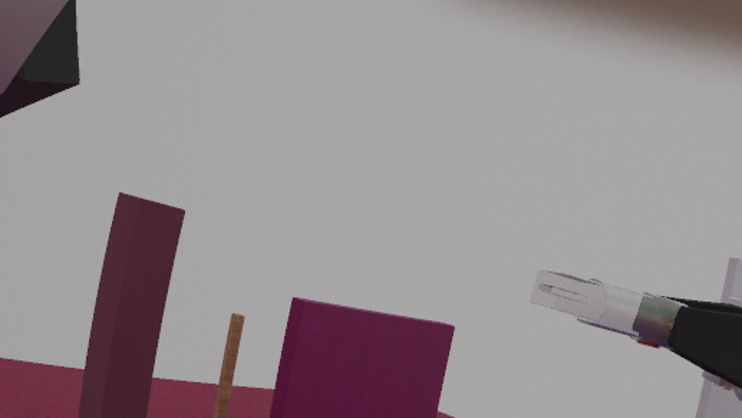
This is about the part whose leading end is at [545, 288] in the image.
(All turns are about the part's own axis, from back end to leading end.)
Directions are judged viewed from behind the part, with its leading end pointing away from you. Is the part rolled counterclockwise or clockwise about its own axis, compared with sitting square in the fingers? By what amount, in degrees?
4° clockwise

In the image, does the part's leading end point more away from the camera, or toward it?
toward
